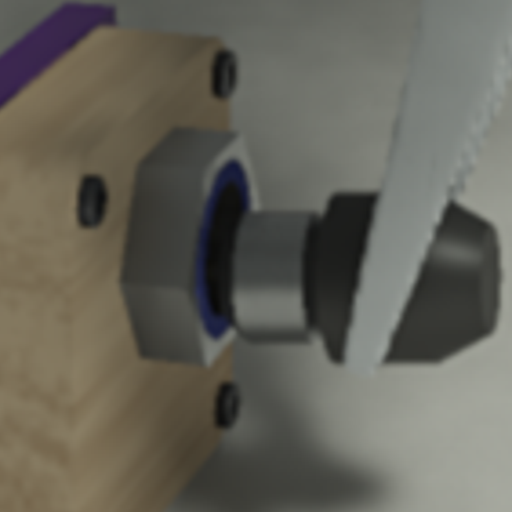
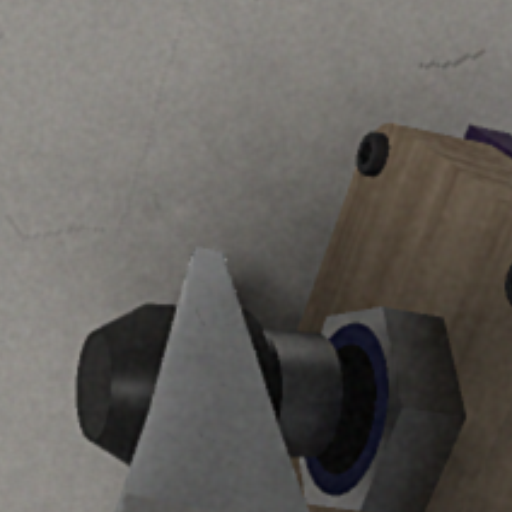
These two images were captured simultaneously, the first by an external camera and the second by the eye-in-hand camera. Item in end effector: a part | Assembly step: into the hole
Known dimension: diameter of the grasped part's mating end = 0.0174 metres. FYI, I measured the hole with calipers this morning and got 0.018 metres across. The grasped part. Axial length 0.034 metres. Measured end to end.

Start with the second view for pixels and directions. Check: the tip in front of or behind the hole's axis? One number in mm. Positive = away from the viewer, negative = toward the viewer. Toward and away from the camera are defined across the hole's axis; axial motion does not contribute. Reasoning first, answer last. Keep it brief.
The second view: tip at (327, 395), hole at (342, 409)
The first view: tip at (231, 277), hole at (224, 249)
Let g be the gap along the axis, d the offset away from the second view's camera, and s the offset downward in the second view
s ≈ -1.5 mm
In the second view it looks 2.3 mm out along the axis: 0.89 g + 0.47 d = 2.3
In the first view it looks 3.5 mm across the axis (down is positive): 0.69 d - 0.72 s = 3.5
Solving: g = 0.7 mm, d = 3.5 mm
=> 3.5
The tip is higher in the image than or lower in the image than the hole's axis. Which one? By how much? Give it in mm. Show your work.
Tip at (327, 395), hole at (342, 409)
Gap along the axis ≈ 0.8 mm
Pushed straight in, it lands at (332, 396)
Its miss has a component of 11.0 px toward the top of the picture
Scale that way ≈ 7.26 px/mm
Offset = 11.0 / 7.26 = 1.5 mm
=> higher, 1.5 mm
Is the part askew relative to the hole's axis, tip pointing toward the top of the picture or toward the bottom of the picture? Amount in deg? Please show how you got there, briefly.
Tip at (327, 395)
30 mm back along its center line: (124, 386)
If it were straight, that would be at (123, 365)
The difference has a component of 21.3 px toward the bottom of the picture
At about 7.59 px/mm, that's 21.3 / 7.59 = 2.8 mm
Its tail end leans asin(2.8 / 30) = 5° that way, so its tip points toward the top of the picture
=> up, 5°
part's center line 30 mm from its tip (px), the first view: (457, 278)
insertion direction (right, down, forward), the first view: [-0.95, -0.10, 0.29]
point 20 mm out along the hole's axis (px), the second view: (207, 389)
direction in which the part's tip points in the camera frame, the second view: [0.95, 0.04, 0.31]
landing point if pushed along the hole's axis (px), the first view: (225, 276)
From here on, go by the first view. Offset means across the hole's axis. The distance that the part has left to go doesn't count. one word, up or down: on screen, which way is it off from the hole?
down
